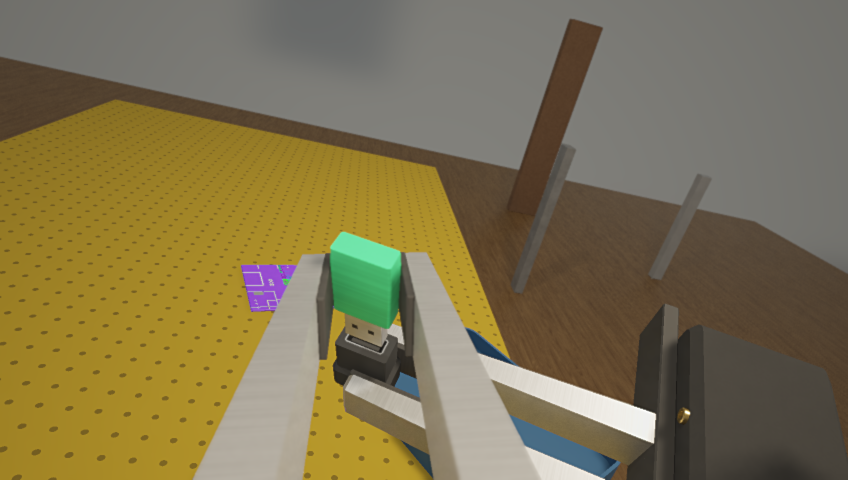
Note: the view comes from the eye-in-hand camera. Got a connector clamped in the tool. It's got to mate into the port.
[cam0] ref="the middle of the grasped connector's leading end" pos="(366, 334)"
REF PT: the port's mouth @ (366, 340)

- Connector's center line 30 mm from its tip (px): (365, 269)
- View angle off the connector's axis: 33°
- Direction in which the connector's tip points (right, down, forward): [-0.08, 0.69, 0.72]
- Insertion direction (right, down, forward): [-0.07, 0.70, 0.71]
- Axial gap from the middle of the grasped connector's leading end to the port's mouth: 9 mm
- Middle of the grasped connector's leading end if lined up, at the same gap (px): (366, 324)
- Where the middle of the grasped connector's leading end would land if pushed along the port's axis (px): (366, 350)
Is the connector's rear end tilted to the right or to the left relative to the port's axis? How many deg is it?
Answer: 0°
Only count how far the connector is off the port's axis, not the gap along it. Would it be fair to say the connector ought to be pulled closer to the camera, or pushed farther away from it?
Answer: pushed
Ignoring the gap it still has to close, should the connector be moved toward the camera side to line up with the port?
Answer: No
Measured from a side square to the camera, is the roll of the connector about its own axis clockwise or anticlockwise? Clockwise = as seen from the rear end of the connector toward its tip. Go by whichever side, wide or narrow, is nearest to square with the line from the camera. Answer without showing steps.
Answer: Clockwise
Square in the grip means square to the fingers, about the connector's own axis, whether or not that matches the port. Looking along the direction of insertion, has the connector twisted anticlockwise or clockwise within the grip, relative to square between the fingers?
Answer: clockwise
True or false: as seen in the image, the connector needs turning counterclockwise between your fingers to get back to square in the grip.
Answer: True
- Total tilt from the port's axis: 0°
